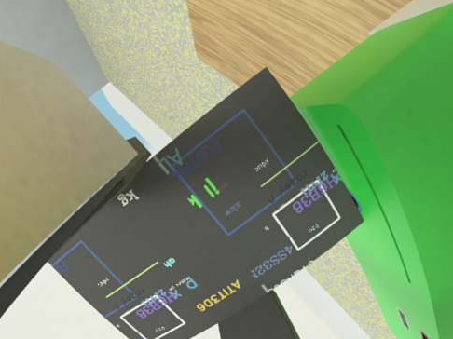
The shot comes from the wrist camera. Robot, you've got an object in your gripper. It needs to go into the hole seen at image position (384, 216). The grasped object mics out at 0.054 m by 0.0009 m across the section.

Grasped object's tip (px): (323, 149)
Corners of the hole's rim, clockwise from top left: (338, 128), (341, 128), (410, 282), (407, 280)
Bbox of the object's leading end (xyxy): [268, 70, 362, 217]
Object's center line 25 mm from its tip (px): (252, 205)
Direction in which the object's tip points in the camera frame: [0.77, -0.60, -0.22]
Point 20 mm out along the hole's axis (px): (326, 266)
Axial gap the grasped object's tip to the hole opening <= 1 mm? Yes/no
Yes
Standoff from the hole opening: 0.7 mm
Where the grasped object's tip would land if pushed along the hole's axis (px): (325, 148)
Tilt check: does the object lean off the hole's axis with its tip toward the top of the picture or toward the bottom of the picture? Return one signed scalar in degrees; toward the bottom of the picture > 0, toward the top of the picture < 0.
1
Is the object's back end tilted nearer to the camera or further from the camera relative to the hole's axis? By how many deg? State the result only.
Further, 4°
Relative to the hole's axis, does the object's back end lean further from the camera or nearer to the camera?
Further
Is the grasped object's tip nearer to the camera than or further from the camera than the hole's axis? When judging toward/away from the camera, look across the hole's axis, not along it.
Further
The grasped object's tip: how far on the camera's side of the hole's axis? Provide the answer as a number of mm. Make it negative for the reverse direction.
-3.5
